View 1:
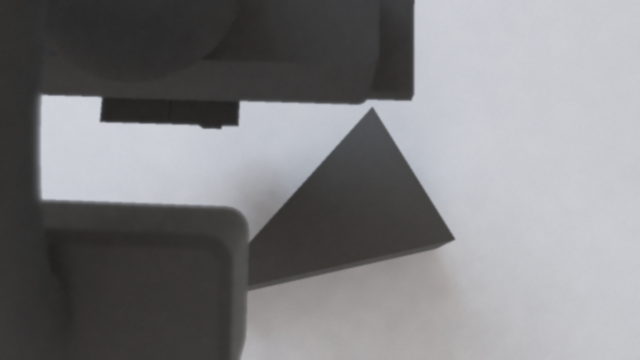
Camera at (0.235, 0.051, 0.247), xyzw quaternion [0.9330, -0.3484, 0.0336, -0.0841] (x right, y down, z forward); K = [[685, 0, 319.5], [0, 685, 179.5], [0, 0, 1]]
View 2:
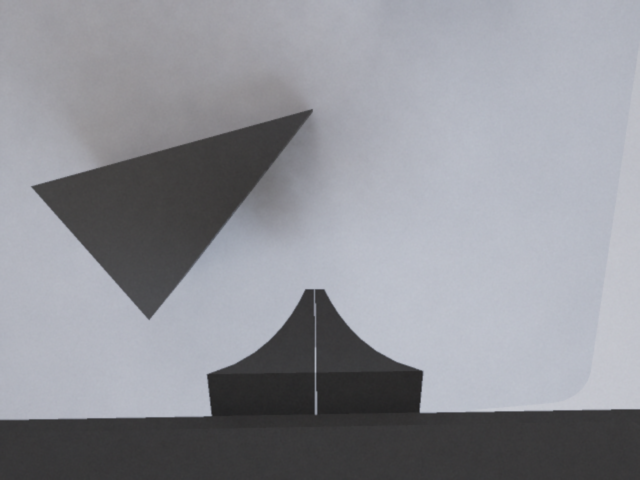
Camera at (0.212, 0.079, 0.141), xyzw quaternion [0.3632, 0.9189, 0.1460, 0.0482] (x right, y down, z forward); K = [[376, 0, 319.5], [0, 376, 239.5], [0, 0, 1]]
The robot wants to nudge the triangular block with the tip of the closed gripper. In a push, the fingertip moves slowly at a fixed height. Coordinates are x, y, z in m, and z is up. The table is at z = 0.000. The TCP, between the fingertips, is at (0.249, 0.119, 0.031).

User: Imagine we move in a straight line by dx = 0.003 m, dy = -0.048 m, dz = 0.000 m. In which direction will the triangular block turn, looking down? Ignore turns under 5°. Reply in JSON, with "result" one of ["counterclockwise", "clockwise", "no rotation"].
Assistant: {"result": "counterclockwise"}
